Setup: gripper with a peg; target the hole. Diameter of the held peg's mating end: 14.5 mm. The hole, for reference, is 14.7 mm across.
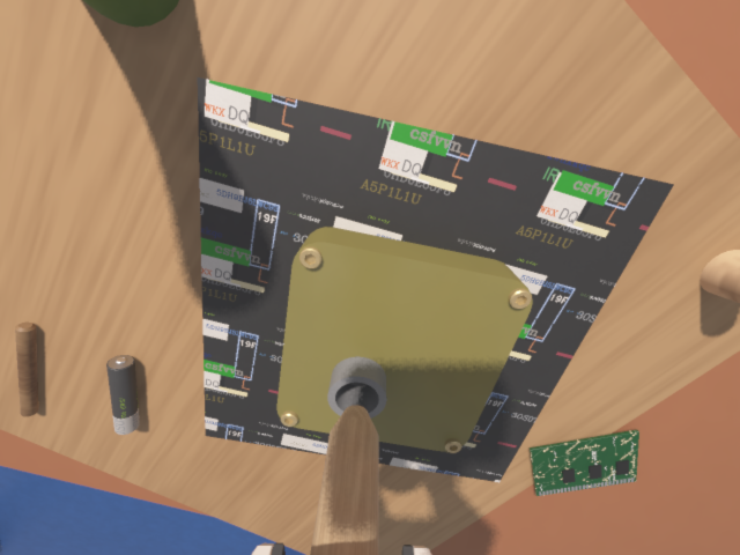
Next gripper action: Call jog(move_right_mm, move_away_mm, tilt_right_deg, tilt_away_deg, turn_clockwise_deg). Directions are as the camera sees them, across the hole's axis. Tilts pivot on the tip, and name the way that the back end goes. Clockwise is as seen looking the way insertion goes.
jog(0.0, 0.0, 0, 0, 0)
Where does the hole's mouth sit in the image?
(357, 399)
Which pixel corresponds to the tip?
(355, 413)
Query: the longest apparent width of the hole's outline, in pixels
44 px
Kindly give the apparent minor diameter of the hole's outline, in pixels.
33 px
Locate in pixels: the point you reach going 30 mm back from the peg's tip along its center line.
(347, 517)
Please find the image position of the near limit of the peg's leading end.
(356, 405)
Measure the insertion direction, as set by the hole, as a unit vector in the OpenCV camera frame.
[0.03, -0.42, 0.91]
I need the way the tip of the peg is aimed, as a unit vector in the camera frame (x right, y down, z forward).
[0.03, -0.42, 0.91]
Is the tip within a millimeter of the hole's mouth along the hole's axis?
No
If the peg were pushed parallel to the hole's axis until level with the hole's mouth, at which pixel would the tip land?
(357, 399)
